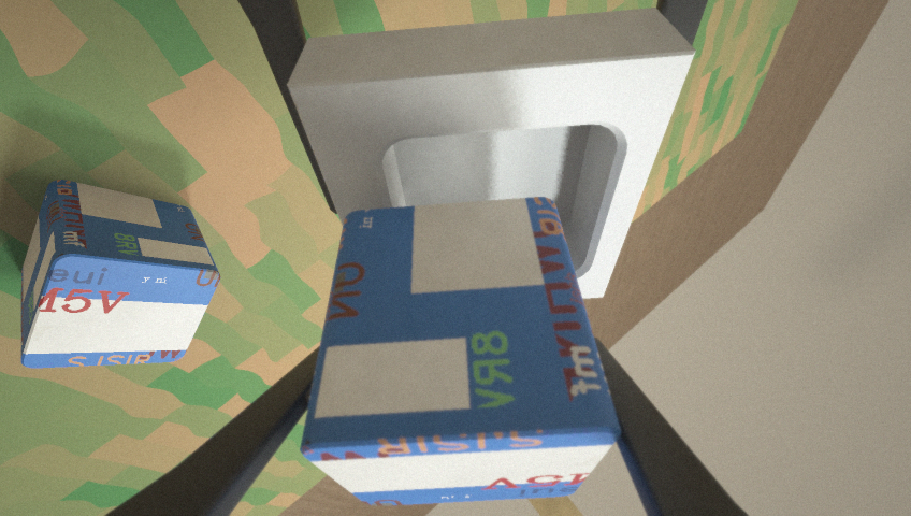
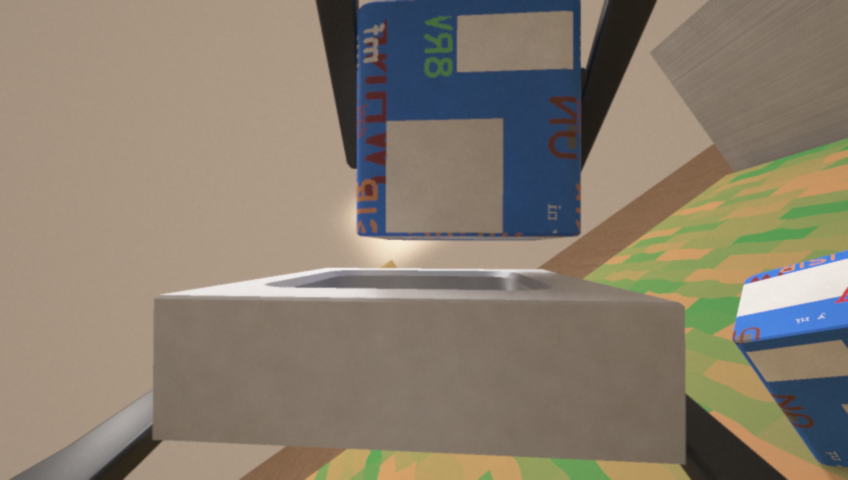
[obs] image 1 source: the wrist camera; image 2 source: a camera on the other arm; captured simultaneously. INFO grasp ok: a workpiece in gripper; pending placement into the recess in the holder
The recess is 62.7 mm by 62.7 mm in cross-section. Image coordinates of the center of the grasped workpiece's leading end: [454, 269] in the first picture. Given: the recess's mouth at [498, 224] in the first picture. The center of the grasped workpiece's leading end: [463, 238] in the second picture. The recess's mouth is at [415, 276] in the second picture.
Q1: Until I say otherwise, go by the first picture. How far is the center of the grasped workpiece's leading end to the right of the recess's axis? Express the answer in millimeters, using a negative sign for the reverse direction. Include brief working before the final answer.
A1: Leading end at [454, 269], recess at [498, 224]
Gap along the axis ≈ 11.5 mm
Pushed straight in, it lands at [453, 242]
Its miss has a component of 45.9 px to the left
Scale that way ≈ 3.18 px/mm
Offset = 45.9 / 3.18 = 14.4 mm
Final answer: -14.4
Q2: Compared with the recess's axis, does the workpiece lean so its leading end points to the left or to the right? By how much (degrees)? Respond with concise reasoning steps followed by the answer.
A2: Leading end at [454, 269]
50 mm back along its center line: [463, 443]
If it were straight, that would be at [463, 443]
The difference has a component of 0.0 px to the left
At about 4.42 px/mm, that's 0.0 / 4.42 = 0.0 mm
Its tail end leans asin(0.0 / 50) = 0° that way
Final answer: 0°
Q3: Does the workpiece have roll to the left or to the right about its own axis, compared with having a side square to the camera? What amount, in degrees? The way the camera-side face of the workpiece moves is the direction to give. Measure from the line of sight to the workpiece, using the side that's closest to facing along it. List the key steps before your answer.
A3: Across its leading end, its midline runs from [367, 276] to [543, 263]
Square to the camera, that would run from [366, 274] to [543, 265]
So it's rolled about 2° to the left
Final answer: 2° left
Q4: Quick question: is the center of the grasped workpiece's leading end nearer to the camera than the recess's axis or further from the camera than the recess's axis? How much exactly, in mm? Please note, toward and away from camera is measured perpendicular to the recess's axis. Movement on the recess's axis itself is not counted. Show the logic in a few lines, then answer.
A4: The first picture: leading end at [454, 269], recess at [498, 224]
The second picture: leading end at [463, 238], recess at [415, 276]
Let g be the gap along the axis, d the offset away from the first picture's camera, and s the offset to the right in the first picture
s ≈ -14.4 mm
In the first picture it looks 11.4 mm out along the axis: 0.72 g + 0.7 d + 0.06 s = 11.4
In the second picture it looks 11.8 mm out along the axis: 1.0 g + 0.08 d = 11.8
Solving: g = 11.3 mm, d = 5.9 mm
Final answer: 5.9 mm further
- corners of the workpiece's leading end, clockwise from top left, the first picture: [342, 211], [555, 195], [536, 312], [384, 322]
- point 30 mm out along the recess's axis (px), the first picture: [510, 306]
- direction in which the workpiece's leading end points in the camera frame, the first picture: [-0.03, -0.77, 0.64]
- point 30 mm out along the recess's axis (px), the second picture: [415, 175]
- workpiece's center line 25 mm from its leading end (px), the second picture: [463, 157]
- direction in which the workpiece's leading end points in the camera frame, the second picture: [0.00, 1.00, -0.01]
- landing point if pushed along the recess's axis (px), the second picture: [463, 275]
